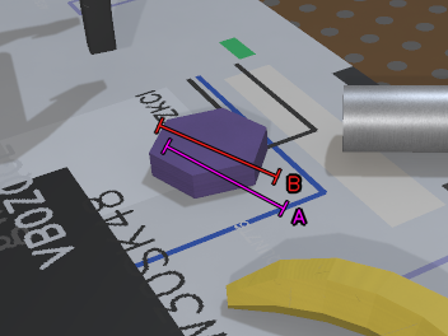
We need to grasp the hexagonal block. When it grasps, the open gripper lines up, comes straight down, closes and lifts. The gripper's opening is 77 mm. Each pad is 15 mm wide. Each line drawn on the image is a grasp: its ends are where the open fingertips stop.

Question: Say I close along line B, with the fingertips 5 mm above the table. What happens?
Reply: It's held firmly, and lifts cleanly.
